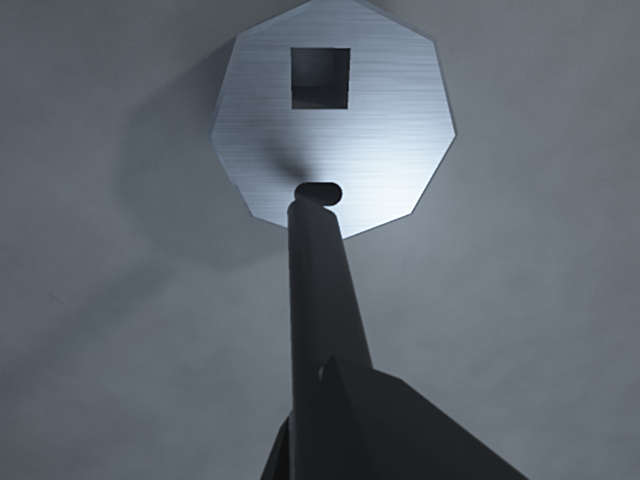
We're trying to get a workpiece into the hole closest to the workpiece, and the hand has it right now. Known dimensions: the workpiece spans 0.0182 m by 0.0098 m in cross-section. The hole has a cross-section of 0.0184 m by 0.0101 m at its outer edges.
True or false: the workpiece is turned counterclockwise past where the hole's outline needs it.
False
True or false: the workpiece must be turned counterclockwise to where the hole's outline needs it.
True
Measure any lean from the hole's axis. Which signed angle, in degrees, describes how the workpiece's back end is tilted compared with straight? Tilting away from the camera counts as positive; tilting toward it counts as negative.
+2.1°
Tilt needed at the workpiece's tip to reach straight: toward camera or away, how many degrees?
Away, 2.1°
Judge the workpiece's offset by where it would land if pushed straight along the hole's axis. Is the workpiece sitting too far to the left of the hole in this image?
Yes
